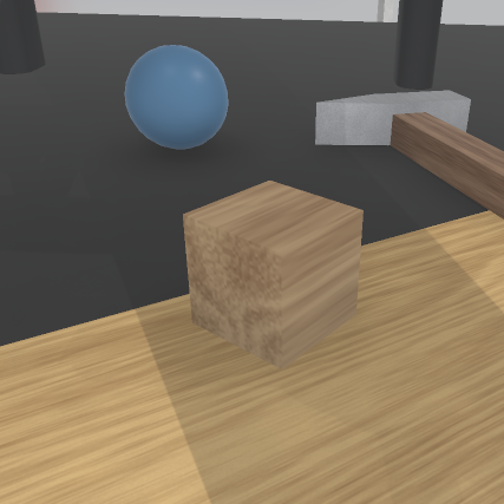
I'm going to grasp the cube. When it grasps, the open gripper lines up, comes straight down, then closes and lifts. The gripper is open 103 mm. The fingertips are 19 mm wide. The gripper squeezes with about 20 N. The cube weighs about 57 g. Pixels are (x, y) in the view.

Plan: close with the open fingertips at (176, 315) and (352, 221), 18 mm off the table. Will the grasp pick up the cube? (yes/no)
yes
